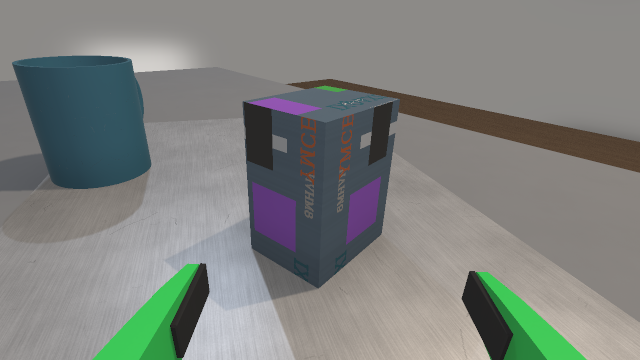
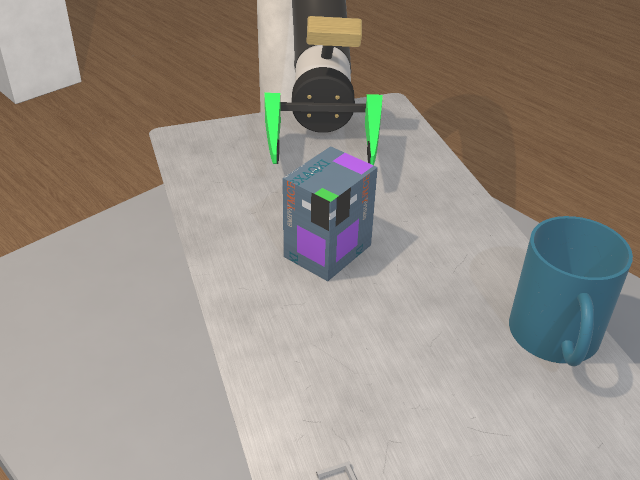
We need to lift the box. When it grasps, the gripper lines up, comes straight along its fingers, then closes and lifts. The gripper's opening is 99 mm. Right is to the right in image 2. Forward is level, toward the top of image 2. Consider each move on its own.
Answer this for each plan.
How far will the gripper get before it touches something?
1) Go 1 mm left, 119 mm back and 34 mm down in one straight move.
About 40 mm
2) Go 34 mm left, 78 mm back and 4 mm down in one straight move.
About 69 mm
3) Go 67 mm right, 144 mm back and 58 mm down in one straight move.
About 33 mm
